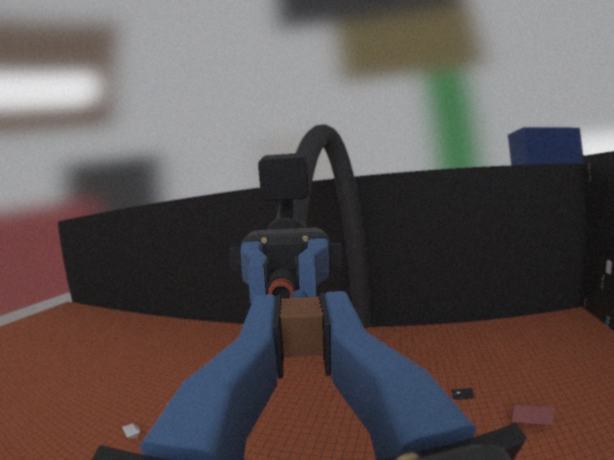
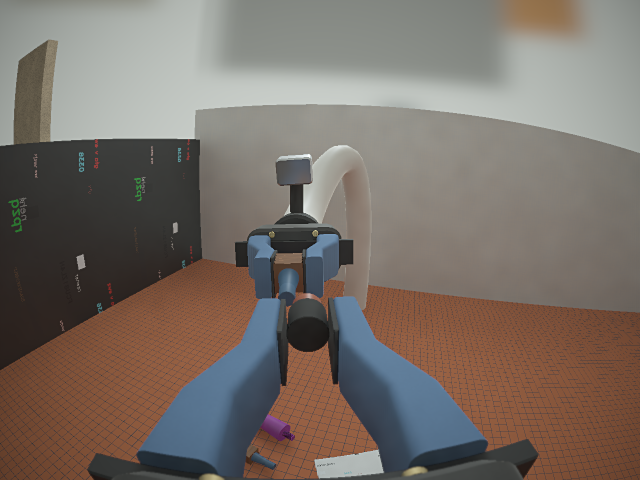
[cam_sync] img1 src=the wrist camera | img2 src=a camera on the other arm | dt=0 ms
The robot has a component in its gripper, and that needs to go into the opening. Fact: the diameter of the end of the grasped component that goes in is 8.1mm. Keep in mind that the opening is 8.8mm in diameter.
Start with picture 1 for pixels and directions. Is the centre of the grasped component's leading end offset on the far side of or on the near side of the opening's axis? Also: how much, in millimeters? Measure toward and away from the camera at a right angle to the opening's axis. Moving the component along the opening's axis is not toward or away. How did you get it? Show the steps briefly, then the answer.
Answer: Picture 1: leading end at x=299, y=297, opening at x=281, y=294
Picture 2: leading end at x=286, y=299, opening at x=307, y=306
Let g be the gap along the axis, d the offset away from picture 1's camera, and s the offset to the right in picture 1
s ≈ 9.3 mm
In picture 1 it looks 0.2 mm out along the axis: 0.31 g + 0.95 d - 0.09 s = 0.2
In picture 2 it looks 3.6 mm out along the axis: 0.46 g - 0.89 d - 0.08 s = 3.6
Solving: g = 7.1 mm, d = -1.2 mm
So: near side, 1.2 mm
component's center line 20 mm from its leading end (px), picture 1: x=300, y=312
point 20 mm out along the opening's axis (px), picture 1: x=279, y=308
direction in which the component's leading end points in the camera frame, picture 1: [-0.05, -0.11, 0.99]
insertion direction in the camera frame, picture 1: [-0.04, -0.11, 0.99]
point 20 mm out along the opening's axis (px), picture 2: x=306, y=288
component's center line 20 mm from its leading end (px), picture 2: x=288, y=282
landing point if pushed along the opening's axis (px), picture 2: x=285, y=306
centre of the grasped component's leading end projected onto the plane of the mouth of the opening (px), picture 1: x=299, y=293
